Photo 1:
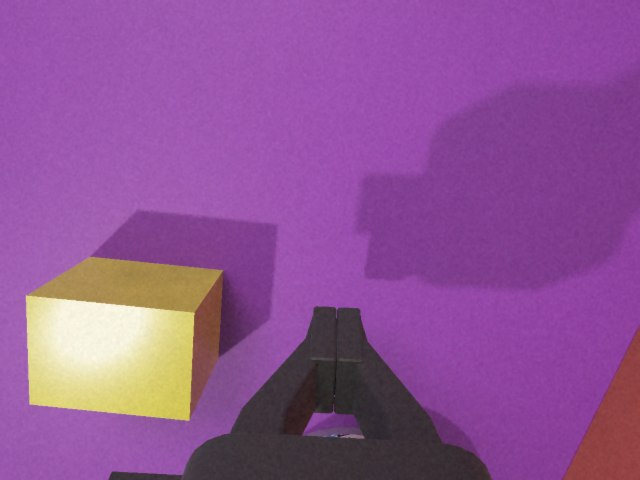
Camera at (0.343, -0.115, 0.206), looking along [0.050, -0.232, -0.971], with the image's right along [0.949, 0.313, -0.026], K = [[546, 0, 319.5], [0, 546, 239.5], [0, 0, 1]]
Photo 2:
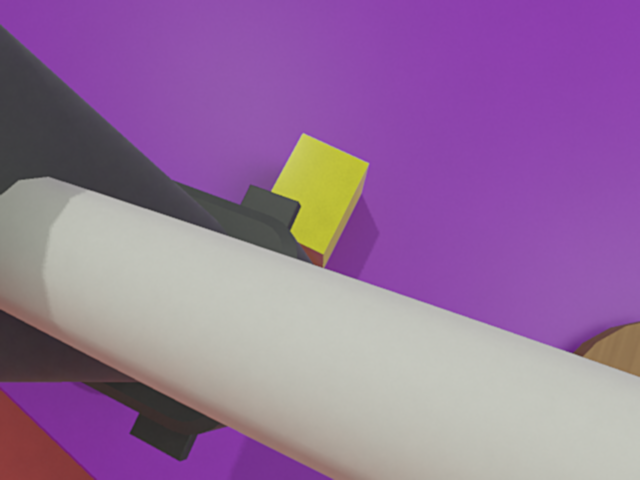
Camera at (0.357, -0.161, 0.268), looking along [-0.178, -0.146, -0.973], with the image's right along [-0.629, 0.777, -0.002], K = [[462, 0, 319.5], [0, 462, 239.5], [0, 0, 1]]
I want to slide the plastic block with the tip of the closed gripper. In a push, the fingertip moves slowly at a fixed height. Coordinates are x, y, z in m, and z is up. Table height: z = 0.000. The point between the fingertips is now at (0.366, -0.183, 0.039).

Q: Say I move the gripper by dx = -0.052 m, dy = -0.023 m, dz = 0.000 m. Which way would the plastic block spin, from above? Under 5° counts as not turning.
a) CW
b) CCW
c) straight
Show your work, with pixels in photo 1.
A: The push goes from (335, 331) to (166, 346).
In photo 1, it goes mostly left.
The center of mass is at (135, 331). Projected to the push's height, it's at (118, 350).
The push's line passes through the center of mass.
Pushing left, through the center of mass, slides it with almost no turn.
Answer: c

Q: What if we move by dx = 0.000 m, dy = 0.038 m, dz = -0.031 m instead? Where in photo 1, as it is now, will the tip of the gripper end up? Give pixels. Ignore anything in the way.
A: (368, 206)

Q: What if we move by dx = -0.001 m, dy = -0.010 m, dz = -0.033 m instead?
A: (324, 318)
